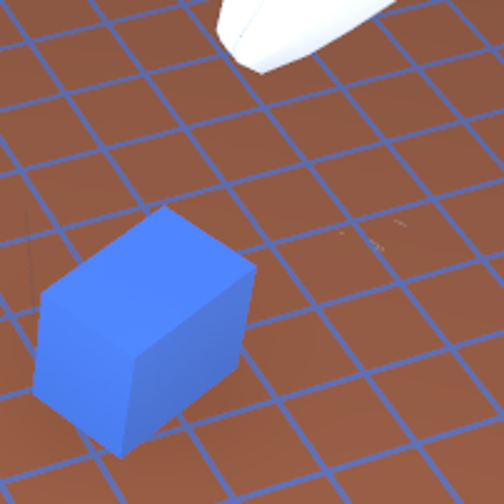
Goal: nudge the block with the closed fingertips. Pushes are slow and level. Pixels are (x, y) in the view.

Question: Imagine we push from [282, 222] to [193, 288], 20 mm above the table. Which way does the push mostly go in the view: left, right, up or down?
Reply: left

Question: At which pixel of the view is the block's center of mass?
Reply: [142, 331]

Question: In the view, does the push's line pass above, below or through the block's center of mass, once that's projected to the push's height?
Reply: Through it

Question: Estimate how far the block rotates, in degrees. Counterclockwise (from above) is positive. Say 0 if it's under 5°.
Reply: 0
